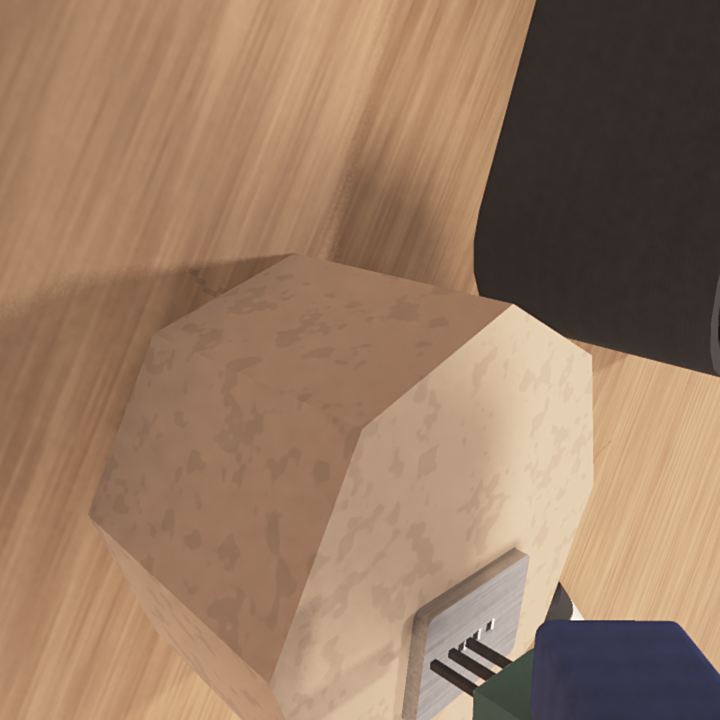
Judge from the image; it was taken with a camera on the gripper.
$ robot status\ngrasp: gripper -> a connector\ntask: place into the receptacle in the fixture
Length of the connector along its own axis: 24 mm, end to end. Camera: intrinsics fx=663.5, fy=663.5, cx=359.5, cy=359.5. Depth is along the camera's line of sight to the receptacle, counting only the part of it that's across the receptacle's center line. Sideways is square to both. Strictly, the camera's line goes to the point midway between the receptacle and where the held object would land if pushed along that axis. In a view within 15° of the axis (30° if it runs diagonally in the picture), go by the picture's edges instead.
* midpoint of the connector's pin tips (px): (450, 652)
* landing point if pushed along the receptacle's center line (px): (437, 643)
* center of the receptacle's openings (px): (476, 637)

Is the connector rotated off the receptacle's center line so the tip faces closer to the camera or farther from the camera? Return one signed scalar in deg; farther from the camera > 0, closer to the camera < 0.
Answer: 7

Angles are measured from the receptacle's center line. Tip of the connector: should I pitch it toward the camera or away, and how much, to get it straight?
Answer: Toward, 7°

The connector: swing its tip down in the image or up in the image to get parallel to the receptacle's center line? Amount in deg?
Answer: 2 degrees up
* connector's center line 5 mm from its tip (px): (493, 679)
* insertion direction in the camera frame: [-0.71, -0.26, 0.66]
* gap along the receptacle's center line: 2 mm
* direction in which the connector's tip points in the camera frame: [-0.67, -0.16, 0.73]

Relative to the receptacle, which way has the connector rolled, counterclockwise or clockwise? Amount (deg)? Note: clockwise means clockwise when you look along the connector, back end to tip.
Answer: 1 degree clockwise

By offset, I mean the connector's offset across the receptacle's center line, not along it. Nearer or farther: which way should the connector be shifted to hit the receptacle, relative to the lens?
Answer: Farther
